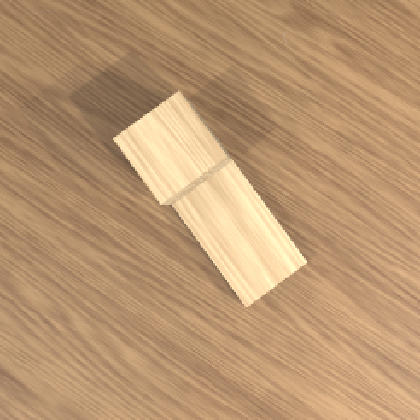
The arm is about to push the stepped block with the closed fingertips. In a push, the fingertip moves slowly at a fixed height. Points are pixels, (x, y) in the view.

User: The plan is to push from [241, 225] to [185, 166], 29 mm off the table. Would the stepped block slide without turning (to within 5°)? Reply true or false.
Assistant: true
